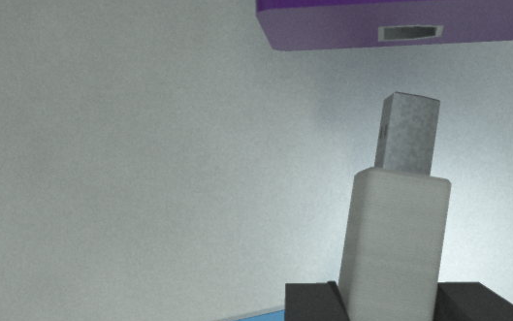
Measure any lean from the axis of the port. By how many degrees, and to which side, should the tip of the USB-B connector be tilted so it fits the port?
10° to the left
